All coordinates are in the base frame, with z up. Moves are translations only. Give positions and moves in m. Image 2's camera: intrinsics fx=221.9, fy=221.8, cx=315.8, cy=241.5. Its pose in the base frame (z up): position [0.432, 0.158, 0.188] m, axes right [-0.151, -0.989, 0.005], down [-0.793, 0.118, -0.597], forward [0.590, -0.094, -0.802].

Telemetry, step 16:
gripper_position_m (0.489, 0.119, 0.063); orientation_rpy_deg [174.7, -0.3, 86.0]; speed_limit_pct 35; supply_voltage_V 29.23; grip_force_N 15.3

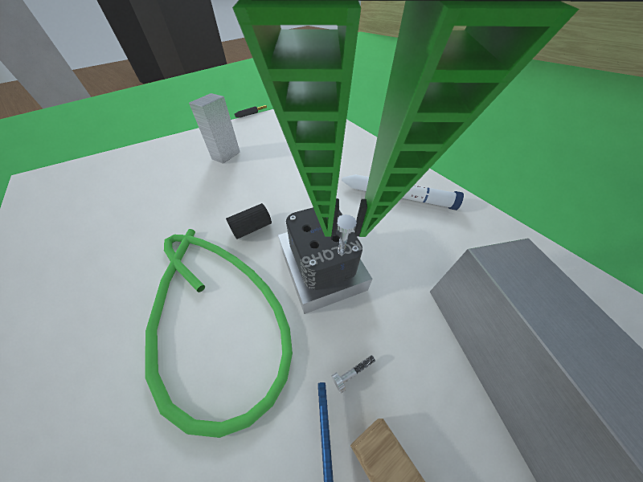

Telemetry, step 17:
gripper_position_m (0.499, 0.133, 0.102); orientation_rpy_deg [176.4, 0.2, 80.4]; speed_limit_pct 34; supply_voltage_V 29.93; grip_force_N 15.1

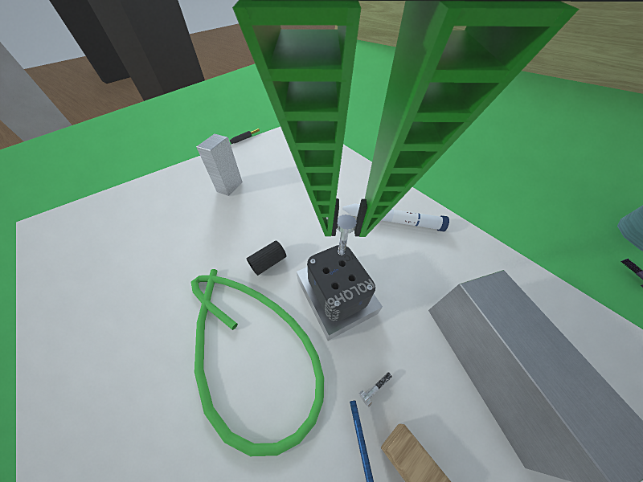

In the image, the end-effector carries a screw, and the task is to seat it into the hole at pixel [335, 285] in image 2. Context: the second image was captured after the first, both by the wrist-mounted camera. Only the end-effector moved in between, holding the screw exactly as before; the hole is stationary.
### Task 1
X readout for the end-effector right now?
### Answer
0.499 m
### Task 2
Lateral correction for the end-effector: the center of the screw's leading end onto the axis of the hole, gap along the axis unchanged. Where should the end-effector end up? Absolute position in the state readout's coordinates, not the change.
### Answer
(0.499, 0.133, 0.102)
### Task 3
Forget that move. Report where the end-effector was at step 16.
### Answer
(0.489, 0.119, 0.063)
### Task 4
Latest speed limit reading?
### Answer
34%
